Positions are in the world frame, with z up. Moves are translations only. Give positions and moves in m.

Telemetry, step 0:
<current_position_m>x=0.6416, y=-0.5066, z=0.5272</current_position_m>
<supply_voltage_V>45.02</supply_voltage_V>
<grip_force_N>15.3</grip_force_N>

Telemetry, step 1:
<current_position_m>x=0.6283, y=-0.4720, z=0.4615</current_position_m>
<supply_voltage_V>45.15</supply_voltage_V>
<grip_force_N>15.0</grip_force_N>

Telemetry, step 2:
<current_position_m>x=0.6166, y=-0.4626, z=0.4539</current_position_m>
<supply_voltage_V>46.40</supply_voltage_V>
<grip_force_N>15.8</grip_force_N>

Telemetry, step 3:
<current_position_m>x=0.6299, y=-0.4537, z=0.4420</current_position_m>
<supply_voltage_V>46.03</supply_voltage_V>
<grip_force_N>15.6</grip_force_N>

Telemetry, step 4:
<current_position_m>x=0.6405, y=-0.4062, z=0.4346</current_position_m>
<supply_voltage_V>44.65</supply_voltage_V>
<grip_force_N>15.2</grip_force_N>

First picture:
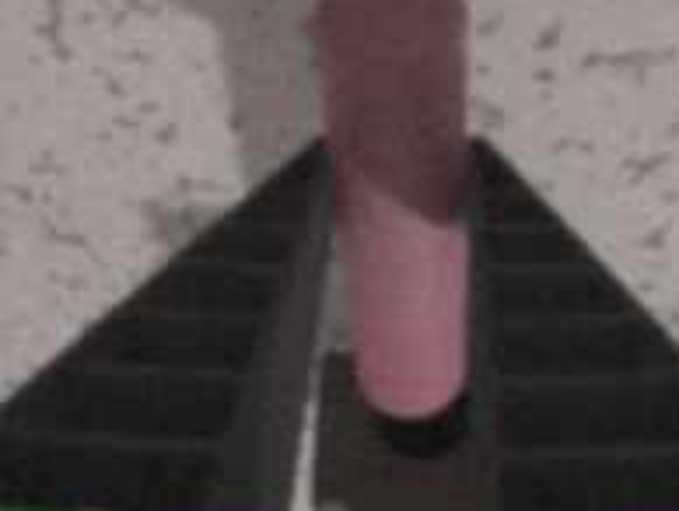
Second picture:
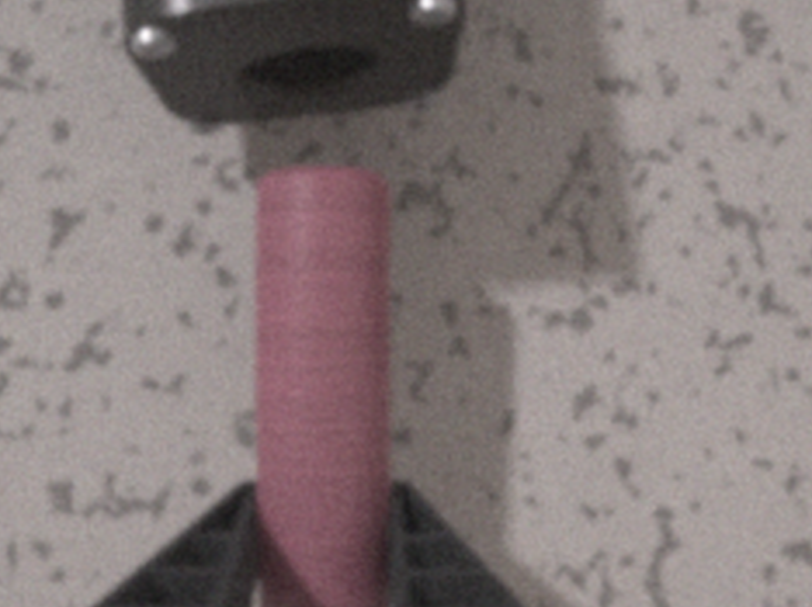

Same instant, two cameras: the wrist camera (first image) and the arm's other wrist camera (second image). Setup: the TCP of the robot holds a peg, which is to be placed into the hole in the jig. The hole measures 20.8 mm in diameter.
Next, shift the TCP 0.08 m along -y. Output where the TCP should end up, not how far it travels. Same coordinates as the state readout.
x=0.6405, y=-0.4862, z=0.4346

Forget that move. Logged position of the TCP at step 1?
x=0.6283, y=-0.4720, z=0.4615
